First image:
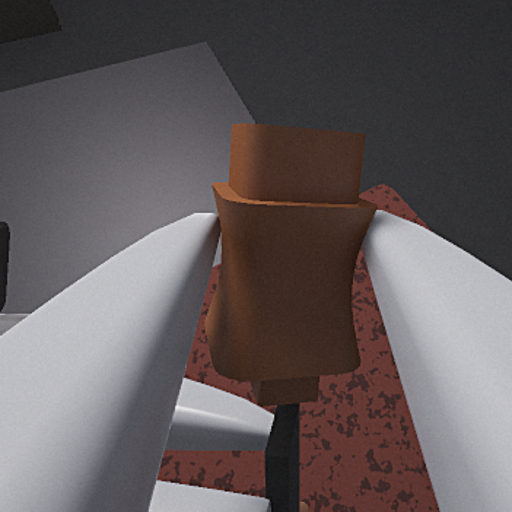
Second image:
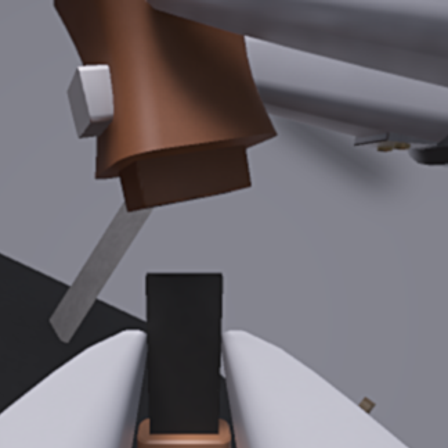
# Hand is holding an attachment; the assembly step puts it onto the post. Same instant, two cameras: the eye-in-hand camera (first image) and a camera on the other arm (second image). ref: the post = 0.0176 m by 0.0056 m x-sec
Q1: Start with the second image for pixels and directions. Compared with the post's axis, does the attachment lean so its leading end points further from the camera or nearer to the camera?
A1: nearer
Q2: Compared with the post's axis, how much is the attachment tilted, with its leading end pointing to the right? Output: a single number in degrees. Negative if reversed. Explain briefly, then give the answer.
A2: Leading end at (188, 200)
30 mm back along its center line: (159, 44)
If it were straight, that would be at (189, 38)
The difference has a component of 30.0 px to the left
At about 5.12 px/mm, that's 30.0 / 5.12 = 5.9 mm
Its back end leans asin(5.9 / 30) = 11° that way, so its leading end points to the right
Answer: 11
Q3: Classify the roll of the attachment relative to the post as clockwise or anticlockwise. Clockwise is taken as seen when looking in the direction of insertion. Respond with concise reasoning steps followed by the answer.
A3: Across its leading end, its midline runs from (134, 210) to (238, 190)
Matched to the post, that would run from (132, 211) to (246, 188)
So it's rolled about 25° anticlockwise
Answer: anticlockwise
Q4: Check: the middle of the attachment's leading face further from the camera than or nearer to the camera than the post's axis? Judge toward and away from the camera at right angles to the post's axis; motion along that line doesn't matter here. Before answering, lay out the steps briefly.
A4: The second image: leading end at (188, 200), post at (184, 274)
The first image: leading end at (274, 372), post at (283, 425)
Let g be the gap along the axis, d the offset away from the second image's camera, and s the offset to the right in the second image
s ≈ 1.0 mm
In the second image it looks 15.9 mm out along the axis: 0.98 g + 0.19 d = 15.9
In the first image it looks -1.8 mm across the axis (right is positive): 0.98 d - 0.2 s = -1.8
Solving: g = 16.5 mm, d = -1.6 mm
Answer: nearer
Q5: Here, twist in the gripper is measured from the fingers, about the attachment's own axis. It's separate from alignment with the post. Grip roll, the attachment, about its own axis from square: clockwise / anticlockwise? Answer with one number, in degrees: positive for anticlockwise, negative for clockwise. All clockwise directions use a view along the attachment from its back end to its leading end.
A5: 15
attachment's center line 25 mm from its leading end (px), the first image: (283, 268)
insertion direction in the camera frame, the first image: [0.00, 0.94, 0.34]
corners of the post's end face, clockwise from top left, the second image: (147, 272), (221, 272), (223, 277), (144, 277)
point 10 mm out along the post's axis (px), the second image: (184, 230)
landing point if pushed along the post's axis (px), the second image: (188, 276)
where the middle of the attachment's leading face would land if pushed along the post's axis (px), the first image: (276, 428)
